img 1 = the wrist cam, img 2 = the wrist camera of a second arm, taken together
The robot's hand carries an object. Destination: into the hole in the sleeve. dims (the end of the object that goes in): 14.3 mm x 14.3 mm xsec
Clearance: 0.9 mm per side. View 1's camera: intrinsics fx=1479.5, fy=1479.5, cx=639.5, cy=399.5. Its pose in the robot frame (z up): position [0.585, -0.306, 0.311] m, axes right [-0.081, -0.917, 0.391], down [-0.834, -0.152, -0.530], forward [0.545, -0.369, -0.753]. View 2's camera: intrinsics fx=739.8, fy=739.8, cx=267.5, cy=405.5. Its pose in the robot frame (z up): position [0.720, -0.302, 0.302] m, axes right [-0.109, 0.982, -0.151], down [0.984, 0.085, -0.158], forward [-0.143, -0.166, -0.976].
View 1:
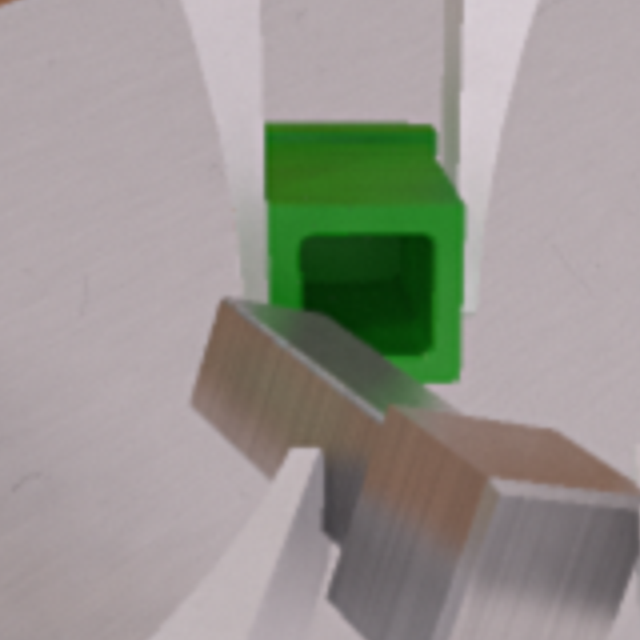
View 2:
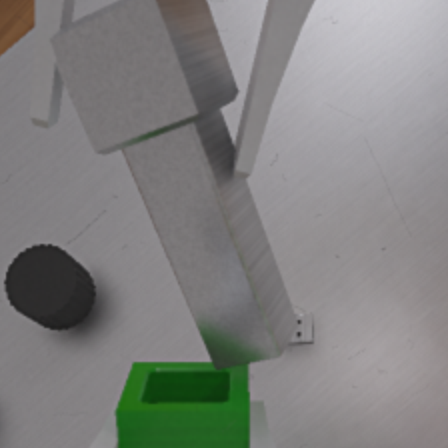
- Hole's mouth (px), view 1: (368, 298)
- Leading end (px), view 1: (258, 361)
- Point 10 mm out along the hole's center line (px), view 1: (379, 327)
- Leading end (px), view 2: (258, 347)
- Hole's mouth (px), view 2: (187, 384)
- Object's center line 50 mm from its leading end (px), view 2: (154, 85)
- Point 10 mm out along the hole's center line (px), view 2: (185, 334)
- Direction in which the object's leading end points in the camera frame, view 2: [0.34, 0.85, 0.41]
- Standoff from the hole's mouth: 5 mm
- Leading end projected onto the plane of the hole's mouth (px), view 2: (258, 372)
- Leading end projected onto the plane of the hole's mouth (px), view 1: (256, 344)
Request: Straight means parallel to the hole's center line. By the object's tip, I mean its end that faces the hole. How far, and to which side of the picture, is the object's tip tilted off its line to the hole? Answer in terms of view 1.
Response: 20° to the left
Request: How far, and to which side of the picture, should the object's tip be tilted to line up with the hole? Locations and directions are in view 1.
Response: 20° to the right
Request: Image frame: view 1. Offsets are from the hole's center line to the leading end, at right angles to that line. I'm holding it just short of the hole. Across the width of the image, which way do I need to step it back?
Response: To the right.
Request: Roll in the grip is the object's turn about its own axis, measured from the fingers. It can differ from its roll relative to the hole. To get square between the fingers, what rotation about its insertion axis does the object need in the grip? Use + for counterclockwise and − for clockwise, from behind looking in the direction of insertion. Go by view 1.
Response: 24°
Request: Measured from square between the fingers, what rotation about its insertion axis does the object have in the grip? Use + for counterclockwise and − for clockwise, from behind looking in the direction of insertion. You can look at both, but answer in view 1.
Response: -24°
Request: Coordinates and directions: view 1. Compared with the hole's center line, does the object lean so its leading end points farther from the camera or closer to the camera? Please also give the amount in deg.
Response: Closer, 4°
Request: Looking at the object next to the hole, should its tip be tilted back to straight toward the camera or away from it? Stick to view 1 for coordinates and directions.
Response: Its tip should be tilted back away from the camera.
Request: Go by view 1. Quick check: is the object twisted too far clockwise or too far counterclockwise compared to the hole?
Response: clockwise
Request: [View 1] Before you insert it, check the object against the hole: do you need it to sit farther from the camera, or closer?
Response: Closer
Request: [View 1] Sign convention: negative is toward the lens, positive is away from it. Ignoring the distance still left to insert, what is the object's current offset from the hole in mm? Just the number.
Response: 3
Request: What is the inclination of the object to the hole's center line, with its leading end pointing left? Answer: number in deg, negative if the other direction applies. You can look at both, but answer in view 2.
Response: -20
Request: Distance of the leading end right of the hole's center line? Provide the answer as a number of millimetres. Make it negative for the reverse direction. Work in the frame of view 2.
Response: 14
